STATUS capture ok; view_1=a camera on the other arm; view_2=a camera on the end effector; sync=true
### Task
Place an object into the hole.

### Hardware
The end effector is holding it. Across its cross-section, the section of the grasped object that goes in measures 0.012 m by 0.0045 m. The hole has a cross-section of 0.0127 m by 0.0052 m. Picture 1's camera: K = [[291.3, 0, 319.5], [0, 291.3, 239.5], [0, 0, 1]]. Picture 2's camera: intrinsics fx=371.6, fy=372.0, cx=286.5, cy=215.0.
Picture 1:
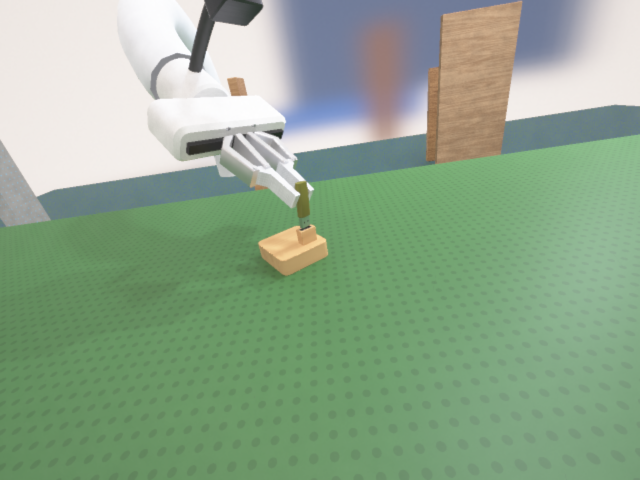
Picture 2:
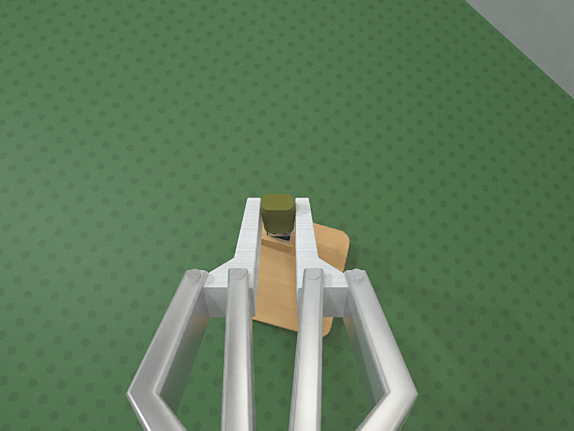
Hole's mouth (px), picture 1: (305, 228)
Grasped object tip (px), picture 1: (305, 226)
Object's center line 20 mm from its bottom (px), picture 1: (303, 208)
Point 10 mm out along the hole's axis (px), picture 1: (303, 219)
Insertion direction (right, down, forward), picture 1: [0.14, 0.88, 0.46]
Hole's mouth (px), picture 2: (279, 233)
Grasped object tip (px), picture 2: (279, 232)
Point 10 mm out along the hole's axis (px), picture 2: (280, 228)
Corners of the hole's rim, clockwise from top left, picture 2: (269, 225), (291, 232), (289, 241), (266, 234)
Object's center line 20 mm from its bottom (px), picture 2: (278, 221)
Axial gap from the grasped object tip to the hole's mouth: 2.2 mm
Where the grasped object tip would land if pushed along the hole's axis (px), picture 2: (279, 233)
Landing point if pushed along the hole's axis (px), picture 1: (305, 228)
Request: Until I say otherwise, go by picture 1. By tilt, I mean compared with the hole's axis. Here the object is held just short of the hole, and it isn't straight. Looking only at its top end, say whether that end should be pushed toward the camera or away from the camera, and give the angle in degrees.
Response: Toward the camera, 2°
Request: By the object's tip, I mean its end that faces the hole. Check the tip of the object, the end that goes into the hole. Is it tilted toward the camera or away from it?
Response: Toward the camera
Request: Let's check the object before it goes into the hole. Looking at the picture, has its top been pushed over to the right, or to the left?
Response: Right
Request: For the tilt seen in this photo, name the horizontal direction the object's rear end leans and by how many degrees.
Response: Right, 4°
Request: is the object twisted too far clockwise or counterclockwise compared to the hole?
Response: counterclockwise
